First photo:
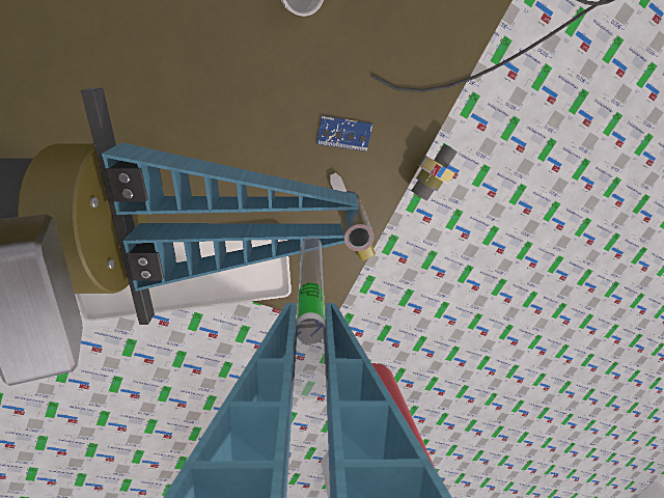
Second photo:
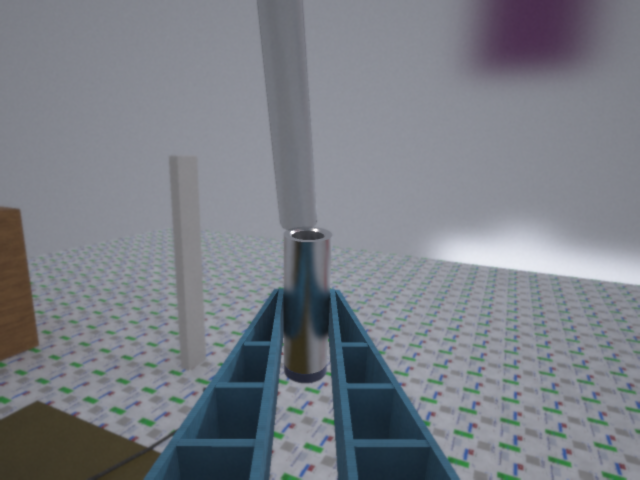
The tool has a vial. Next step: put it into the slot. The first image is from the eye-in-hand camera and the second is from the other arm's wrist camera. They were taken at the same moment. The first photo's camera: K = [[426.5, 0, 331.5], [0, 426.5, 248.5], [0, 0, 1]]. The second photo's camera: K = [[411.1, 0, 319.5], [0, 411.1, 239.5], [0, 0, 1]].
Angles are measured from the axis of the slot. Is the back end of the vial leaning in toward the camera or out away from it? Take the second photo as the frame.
toward

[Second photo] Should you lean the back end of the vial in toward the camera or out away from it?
away

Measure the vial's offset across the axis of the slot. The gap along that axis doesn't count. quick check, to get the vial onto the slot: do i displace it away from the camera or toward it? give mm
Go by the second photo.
away from the camera, 23.8 mm

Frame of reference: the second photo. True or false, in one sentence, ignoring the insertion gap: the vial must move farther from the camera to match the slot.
True, it must move farther from the camera.

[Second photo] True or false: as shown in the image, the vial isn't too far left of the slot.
False

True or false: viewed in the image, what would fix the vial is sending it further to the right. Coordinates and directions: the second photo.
True

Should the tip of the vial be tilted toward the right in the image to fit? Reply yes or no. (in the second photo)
no

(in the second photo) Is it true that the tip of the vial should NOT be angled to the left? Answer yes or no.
no
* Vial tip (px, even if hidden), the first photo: (311, 244)
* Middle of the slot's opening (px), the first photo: (359, 238)
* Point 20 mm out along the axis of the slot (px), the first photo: (365, 257)
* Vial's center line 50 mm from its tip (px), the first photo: (311, 295)
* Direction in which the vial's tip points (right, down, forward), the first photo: [-0.04, -0.37, 0.93]
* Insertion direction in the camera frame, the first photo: [-0.08, -0.45, 0.89]
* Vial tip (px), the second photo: (299, 224)
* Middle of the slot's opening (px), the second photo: (308, 233)
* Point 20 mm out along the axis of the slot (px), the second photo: (309, 167)
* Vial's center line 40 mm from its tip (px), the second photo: (283, 39)
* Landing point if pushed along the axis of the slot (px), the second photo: (298, 264)
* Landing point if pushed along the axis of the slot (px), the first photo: (310, 235)

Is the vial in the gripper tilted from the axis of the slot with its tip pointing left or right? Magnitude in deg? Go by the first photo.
Right, 1 deg
